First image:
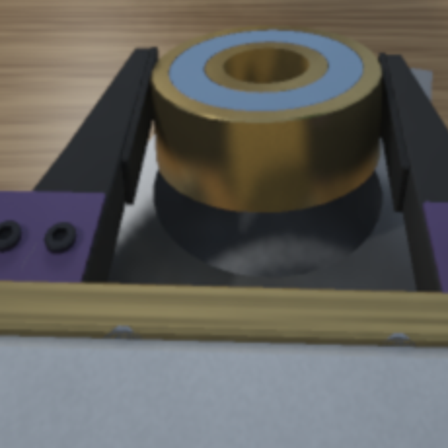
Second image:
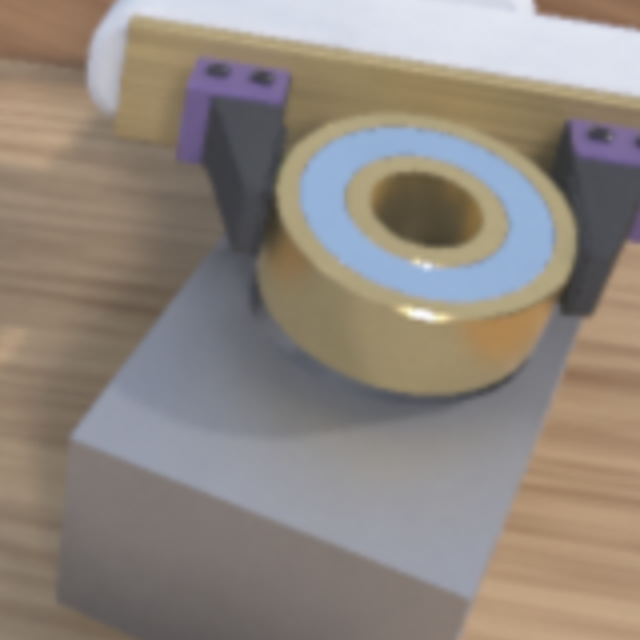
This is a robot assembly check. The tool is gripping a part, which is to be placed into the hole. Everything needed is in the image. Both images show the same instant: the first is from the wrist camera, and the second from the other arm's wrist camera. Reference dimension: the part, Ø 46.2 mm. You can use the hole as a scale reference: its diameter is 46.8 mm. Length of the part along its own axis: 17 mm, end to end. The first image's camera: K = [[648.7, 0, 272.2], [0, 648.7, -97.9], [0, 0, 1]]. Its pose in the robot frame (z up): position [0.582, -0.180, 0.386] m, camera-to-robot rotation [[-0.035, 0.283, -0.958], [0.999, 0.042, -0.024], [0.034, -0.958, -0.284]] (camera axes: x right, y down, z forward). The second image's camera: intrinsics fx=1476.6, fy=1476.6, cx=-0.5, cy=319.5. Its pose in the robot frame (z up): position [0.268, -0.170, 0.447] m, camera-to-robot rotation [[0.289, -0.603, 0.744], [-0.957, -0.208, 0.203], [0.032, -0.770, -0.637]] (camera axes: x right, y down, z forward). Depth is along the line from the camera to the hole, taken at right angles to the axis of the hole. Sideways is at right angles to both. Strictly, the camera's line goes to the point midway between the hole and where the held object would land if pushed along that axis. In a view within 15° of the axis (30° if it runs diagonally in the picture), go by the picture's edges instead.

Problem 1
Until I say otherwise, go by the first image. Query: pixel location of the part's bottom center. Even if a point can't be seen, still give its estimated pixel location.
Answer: [268, 141]
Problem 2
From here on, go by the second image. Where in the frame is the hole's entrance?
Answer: [389, 309]
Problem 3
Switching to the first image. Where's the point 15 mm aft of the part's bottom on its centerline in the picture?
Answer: [266, 73]
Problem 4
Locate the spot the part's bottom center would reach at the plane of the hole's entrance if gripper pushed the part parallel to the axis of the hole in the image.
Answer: [267, 172]
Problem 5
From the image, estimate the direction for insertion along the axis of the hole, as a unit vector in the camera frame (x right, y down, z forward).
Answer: [-0.03, 0.96, 0.28]
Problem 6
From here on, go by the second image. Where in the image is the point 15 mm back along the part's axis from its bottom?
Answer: [423, 217]
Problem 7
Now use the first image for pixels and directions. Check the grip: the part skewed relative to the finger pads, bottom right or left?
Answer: Right
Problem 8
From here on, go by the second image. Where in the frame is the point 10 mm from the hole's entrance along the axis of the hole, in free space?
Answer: [401, 262]
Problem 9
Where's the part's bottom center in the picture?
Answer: [398, 285]
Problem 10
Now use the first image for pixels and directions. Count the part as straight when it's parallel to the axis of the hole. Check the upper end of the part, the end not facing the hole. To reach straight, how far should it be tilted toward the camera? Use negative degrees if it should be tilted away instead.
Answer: 7°
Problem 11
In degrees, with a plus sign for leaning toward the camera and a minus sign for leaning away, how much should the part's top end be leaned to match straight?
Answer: +7°
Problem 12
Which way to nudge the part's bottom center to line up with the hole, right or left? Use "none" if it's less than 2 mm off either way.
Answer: none
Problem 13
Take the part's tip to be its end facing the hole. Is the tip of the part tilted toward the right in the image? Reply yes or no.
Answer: yes
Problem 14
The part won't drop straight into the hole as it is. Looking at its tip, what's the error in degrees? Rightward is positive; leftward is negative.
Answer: +3°
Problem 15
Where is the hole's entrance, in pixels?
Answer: [267, 182]
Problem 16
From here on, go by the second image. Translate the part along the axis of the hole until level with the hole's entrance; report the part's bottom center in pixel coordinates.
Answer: [389, 320]
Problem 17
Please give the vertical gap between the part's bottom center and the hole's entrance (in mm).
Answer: 7.5 mm
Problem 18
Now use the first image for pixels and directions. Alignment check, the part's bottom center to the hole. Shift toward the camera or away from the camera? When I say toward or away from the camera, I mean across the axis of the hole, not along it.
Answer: Toward
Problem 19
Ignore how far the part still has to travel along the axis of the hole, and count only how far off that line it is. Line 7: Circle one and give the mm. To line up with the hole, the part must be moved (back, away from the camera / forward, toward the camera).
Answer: Forward, toward the camera, 3.0 mm
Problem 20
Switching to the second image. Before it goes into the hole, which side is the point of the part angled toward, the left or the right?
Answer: It's angled toward the left.
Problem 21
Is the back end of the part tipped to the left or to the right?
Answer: right
